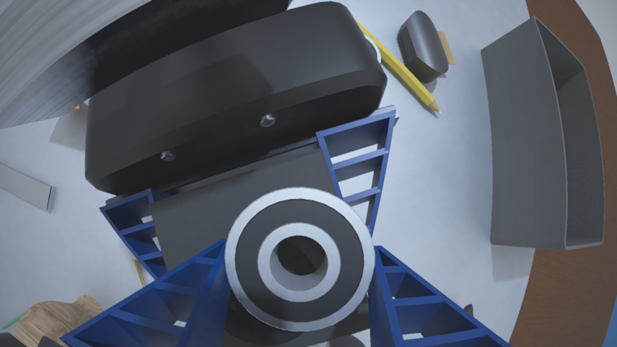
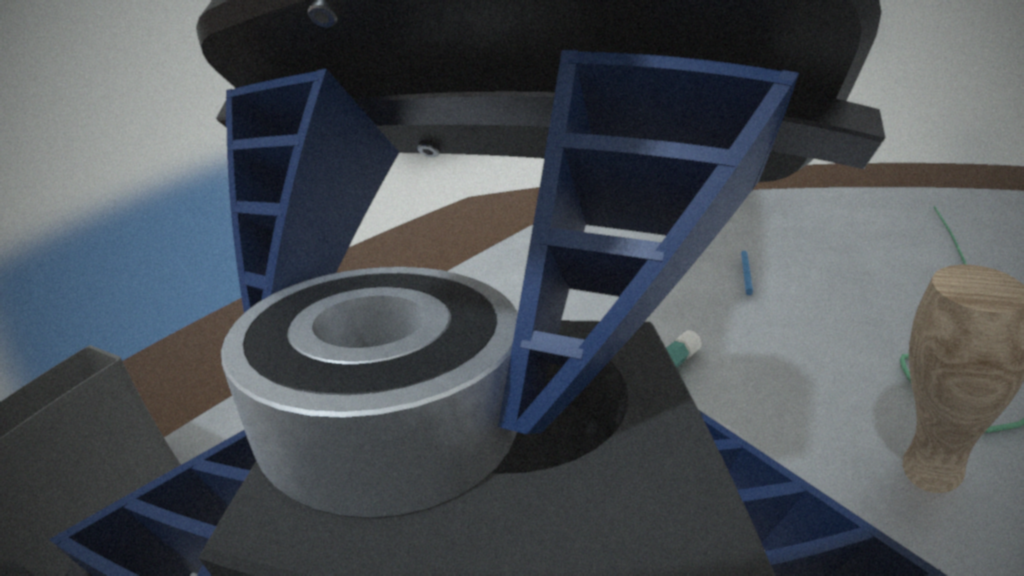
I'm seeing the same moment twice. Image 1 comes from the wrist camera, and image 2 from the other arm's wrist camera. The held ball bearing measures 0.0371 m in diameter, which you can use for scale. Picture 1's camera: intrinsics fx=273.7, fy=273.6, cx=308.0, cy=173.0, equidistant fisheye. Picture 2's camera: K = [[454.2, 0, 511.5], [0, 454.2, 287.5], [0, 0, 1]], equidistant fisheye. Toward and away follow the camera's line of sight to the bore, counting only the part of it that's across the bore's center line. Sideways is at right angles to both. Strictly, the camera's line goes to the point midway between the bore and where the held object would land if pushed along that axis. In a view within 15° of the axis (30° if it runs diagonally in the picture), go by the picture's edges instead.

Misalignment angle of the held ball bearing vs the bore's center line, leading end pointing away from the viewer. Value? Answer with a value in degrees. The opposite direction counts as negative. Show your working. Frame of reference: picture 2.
Leading end at (382, 411)
10 mm back along its center line: (372, 348)
If it were straight, that would be at (372, 348)
The difference has a component of 0.0 px toward the viewer
At about 4.07 px/mm, that's 0.0 / 4.07 = 0.0 mm
Its tail end leans asin(0.0 / 10) = 0° that way
Answer: 0
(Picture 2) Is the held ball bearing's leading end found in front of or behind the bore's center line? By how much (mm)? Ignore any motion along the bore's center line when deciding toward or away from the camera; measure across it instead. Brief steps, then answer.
Picture 2: leading end at (382, 411), bore at (502, 383)
Picture 1: leading end at (301, 252), bore at (259, 293)
Let g be the gap along the axis, d the offset away from picture 2's camera, and s the offset to the right in picture 2
s ≈ -17.5 mm
In picture 2 it looks -4.4 mm out along the axis: 0.82 g + 0.56 d + 0.09 s = -4.4
In picture 1 it looks 4.6 mm across the axis (right is positive): 0.84 d - 0.54 s = 4.6
Solving: g = 0.5 mm, d = -5.8 mm
Answer: in front, 5.8 mm
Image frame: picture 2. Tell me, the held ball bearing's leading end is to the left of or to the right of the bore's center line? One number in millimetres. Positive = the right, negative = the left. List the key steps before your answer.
Leading end at (382, 411), bore at (502, 383)
Gap along the axis ≈ 0.4 mm
Pushed straight in, it lands at (382, 413)
Its miss has a component of 122.4 px to the left
Scale that way ≈ 7.01 px/mm
Offset = 122.4 / 7.01 = 17.5 mm
Answer: -17.5
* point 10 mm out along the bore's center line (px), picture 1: (252, 305)
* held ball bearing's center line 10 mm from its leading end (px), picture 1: (299, 260)
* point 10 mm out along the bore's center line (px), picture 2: (502, 323)
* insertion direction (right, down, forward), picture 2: [-0.02, 0.92, 0.39]
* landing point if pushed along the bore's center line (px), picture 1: (301, 252)
